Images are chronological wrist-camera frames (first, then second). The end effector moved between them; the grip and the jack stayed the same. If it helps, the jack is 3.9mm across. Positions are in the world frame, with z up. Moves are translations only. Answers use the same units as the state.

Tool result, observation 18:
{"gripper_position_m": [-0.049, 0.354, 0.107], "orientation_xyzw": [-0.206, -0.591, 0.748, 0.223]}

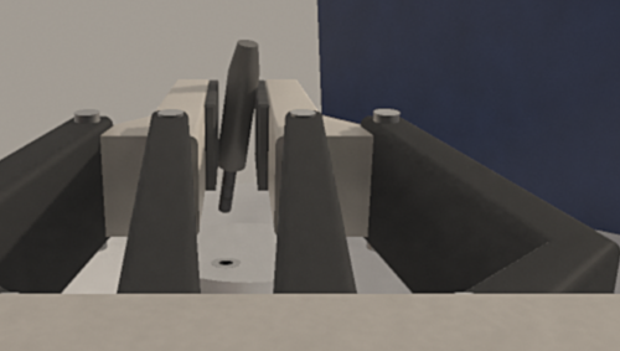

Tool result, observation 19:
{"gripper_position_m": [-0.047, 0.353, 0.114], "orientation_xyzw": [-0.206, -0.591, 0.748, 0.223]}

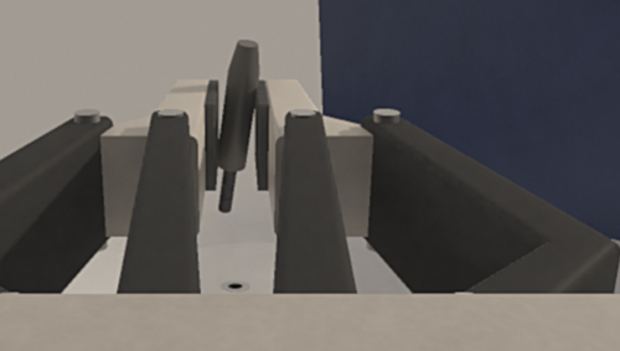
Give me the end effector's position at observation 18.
[-0.049, 0.354, 0.107]
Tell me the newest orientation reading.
[-0.206, -0.591, 0.748, 0.223]
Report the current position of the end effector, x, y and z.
[-0.047, 0.353, 0.114]
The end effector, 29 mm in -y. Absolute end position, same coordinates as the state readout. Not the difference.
[-0.047, 0.324, 0.114]
